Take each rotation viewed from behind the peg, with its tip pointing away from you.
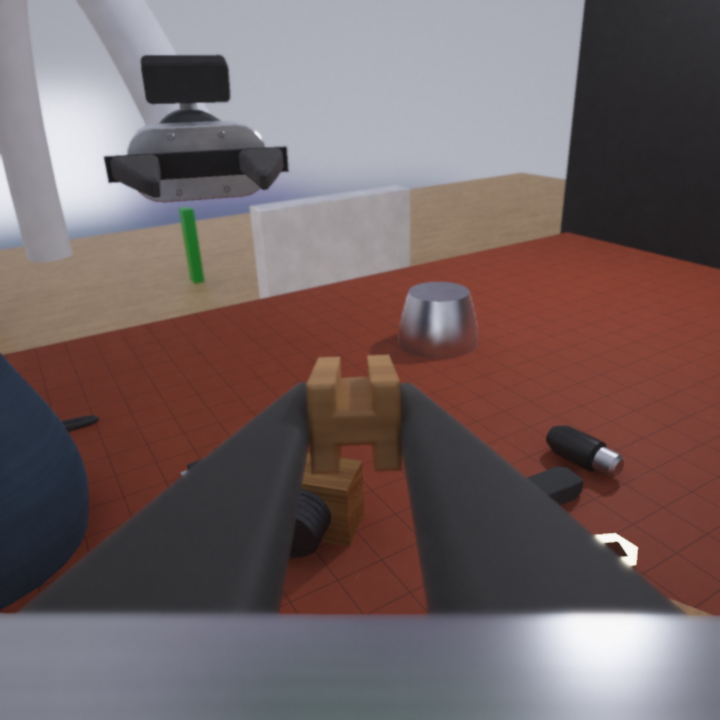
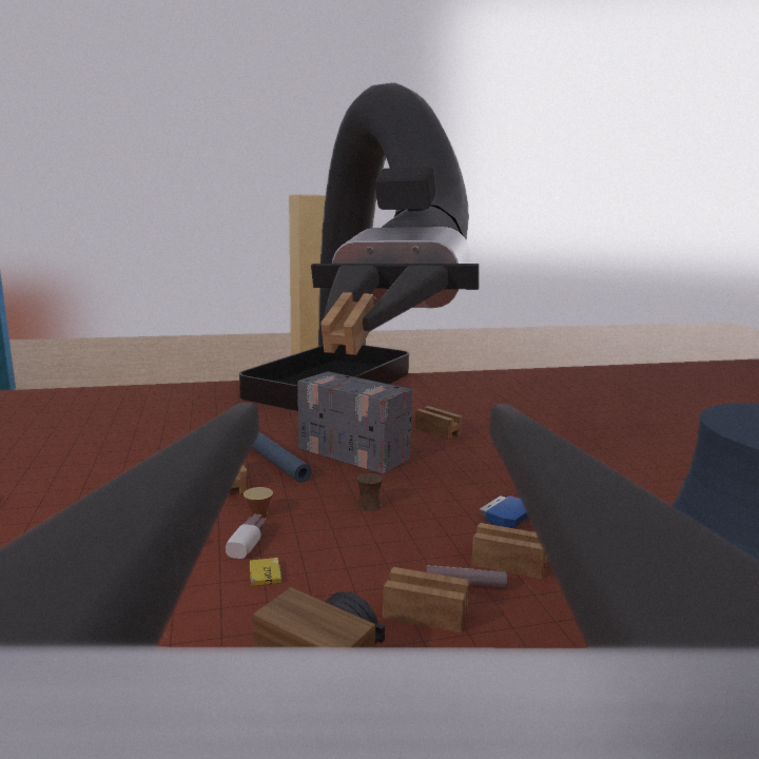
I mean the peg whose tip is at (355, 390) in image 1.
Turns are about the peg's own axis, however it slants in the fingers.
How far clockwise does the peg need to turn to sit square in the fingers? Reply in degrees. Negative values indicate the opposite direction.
2.8
